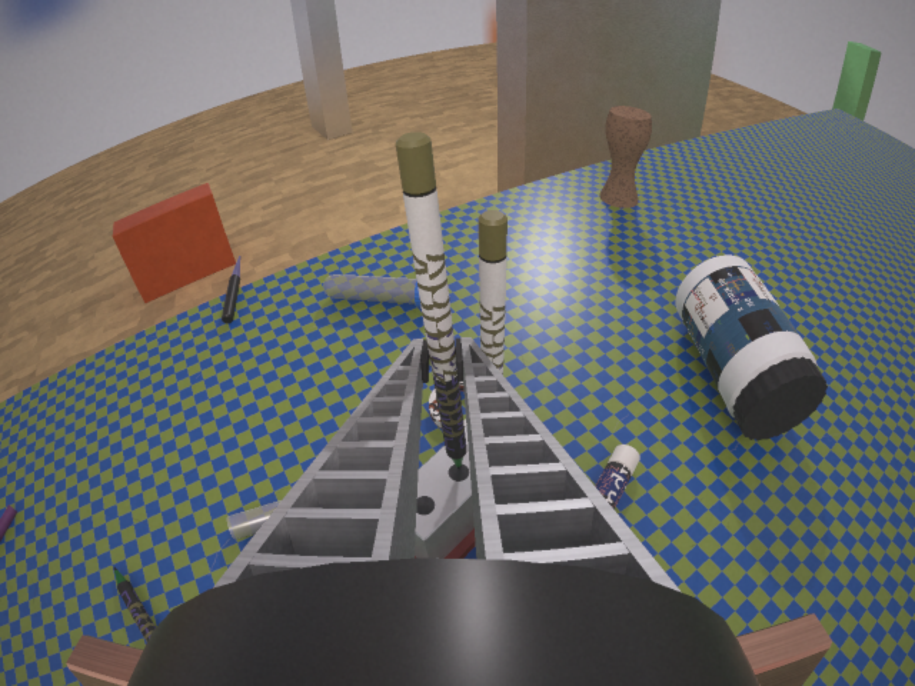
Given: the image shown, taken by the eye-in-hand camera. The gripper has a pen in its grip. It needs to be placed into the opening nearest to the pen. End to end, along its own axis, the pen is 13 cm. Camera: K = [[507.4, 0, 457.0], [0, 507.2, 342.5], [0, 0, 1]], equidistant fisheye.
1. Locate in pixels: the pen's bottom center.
(459, 468)

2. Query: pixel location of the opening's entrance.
(458, 472)

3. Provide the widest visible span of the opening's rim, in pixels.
21 px

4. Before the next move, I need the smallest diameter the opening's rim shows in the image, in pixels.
18 px

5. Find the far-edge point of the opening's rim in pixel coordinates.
(458, 463)

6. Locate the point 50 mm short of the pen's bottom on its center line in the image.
(446, 385)

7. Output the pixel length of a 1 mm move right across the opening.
2.6

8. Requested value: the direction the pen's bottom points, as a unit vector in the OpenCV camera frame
[0.08, 0.71, 0.70]

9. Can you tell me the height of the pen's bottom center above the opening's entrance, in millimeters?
1.4 mm

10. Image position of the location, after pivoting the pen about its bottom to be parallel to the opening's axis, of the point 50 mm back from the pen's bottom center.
(452, 385)

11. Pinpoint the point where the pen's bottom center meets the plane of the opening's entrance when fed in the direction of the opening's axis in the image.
(459, 470)

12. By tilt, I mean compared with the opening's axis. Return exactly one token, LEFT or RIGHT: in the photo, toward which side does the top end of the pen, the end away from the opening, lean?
LEFT

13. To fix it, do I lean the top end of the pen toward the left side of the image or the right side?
Right side

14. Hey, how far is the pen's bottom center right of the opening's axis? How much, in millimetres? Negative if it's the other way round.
0.2

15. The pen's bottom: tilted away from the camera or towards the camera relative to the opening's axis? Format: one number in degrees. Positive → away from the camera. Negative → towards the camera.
-0.3

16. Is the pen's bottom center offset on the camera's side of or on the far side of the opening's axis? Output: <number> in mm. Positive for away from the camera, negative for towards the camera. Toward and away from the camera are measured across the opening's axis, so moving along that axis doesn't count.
0.8
